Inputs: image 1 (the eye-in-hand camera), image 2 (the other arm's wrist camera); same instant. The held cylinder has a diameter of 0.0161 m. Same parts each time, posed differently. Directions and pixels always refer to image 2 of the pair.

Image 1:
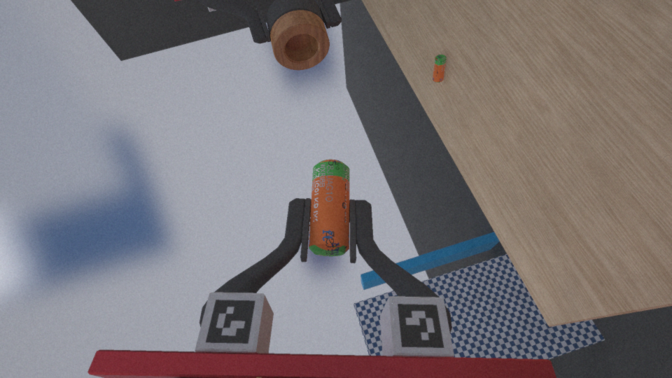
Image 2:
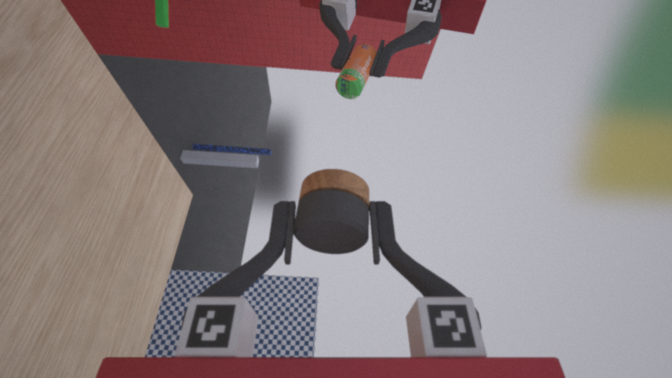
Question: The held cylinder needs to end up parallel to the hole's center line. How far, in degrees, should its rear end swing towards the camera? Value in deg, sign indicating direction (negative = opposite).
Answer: -1
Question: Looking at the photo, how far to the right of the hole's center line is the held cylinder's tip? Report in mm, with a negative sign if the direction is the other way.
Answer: 0.8
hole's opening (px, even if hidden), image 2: (335, 190)
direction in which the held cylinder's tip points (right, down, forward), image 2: [-0.33, 0.76, -0.56]

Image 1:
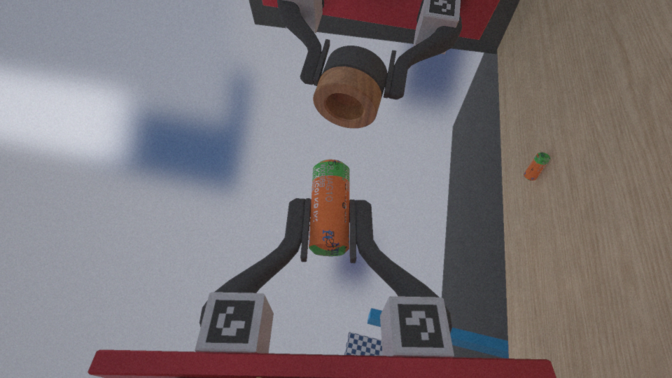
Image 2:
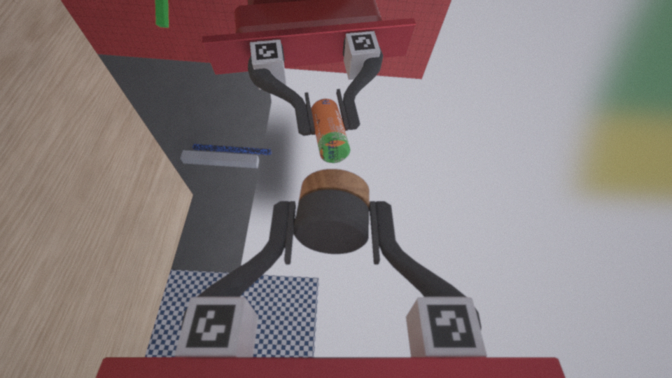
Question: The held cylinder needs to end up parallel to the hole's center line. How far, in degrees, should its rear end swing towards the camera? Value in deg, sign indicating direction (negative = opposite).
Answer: 2
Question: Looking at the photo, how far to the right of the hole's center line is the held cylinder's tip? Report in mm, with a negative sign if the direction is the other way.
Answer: -1.6
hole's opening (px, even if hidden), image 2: (335, 190)
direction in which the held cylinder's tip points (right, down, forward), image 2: [0.18, 0.78, -0.60]

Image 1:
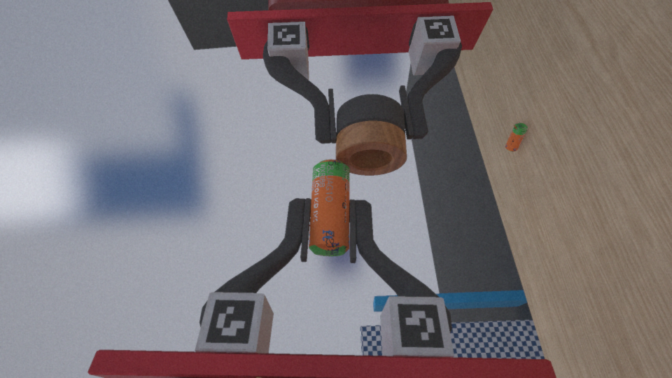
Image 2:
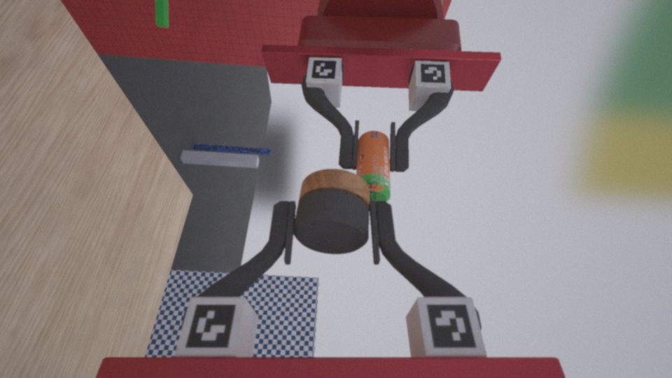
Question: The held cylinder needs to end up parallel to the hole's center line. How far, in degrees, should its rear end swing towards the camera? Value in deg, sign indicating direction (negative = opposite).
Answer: 0
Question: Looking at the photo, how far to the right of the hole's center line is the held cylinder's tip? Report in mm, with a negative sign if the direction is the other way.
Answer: 16.8
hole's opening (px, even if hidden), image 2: (335, 190)
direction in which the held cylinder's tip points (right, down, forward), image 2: [-0.08, 0.80, -0.60]

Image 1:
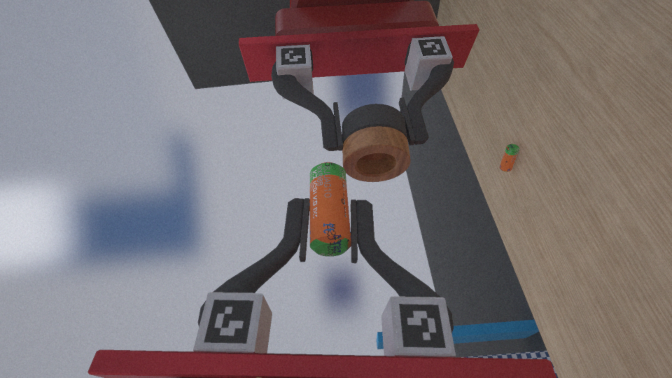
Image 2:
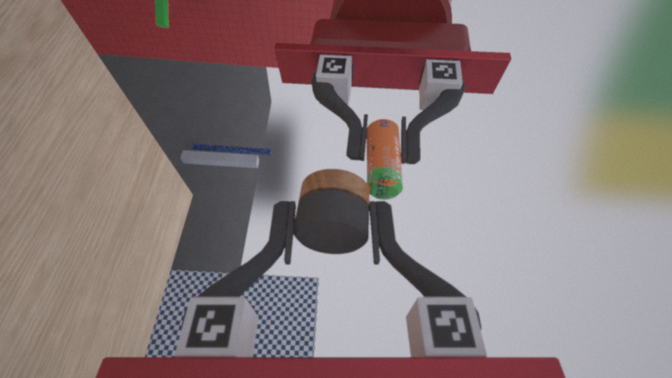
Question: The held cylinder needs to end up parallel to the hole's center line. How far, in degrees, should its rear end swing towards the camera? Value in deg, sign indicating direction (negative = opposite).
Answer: -6
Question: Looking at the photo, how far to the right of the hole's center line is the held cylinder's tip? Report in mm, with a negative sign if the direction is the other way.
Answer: 21.8
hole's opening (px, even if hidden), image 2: (335, 190)
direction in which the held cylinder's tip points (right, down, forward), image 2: [-0.05, 0.86, -0.51]
